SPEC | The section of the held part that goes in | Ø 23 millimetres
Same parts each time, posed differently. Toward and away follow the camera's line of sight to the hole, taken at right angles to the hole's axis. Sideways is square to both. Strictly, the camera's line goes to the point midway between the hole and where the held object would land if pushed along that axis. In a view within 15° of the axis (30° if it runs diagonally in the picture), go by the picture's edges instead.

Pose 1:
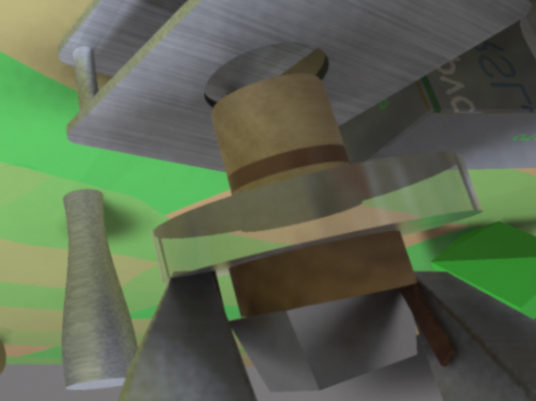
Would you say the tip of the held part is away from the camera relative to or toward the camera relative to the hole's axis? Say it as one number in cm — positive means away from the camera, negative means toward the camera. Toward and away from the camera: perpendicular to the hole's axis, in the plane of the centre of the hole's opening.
+0.21
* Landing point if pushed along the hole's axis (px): (262, 88)
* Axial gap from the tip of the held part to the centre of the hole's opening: 0.24 cm

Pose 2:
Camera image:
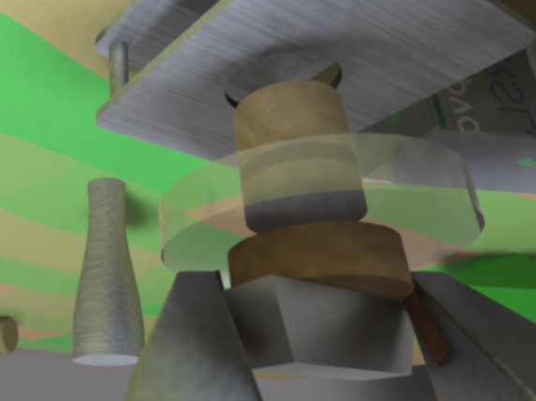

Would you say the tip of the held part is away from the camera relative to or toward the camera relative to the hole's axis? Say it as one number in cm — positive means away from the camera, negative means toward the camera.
0.00
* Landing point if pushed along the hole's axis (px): (282, 86)
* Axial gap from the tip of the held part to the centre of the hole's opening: 0.60 cm

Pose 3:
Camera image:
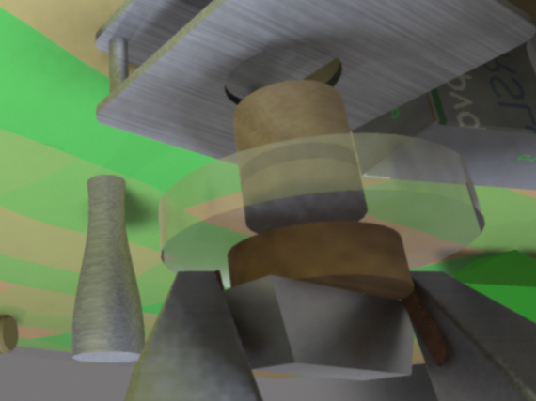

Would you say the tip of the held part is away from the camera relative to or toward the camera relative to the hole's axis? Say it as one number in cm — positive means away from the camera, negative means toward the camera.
+0.04
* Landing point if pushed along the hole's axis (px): (281, 82)
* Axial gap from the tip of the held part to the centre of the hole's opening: 0.70 cm

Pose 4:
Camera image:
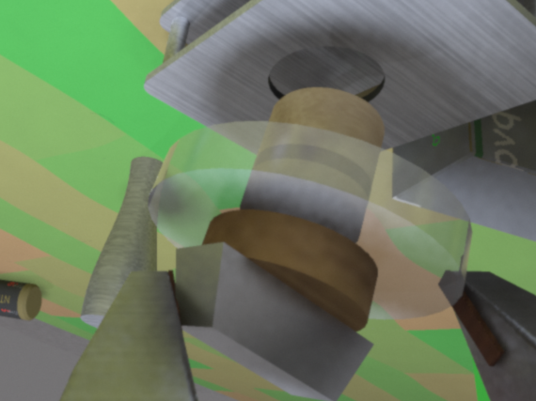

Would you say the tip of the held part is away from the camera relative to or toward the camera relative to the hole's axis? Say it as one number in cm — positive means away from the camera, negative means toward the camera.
-0.39
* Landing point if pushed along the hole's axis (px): (330, 71)
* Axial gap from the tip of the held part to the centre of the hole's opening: 1.33 cm

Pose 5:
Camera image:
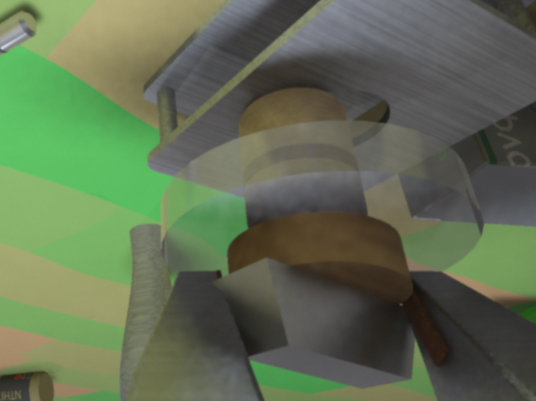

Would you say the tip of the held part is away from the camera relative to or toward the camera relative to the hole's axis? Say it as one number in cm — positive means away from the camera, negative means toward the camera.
-0.73
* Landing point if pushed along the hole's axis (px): (289, 116)
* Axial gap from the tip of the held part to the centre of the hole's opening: 0.08 cm

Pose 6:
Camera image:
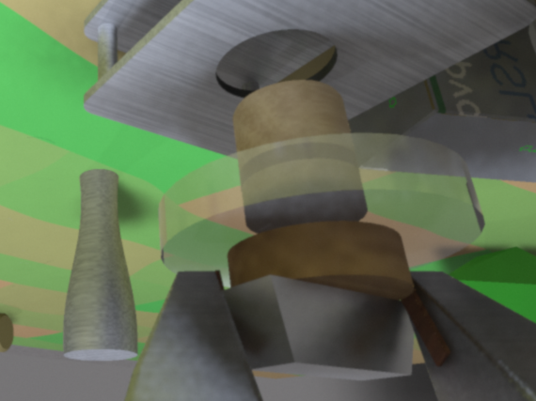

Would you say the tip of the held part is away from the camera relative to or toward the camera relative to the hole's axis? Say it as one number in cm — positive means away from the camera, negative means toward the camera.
+0.63
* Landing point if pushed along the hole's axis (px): (281, 82)
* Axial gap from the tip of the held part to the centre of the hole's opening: 0.70 cm
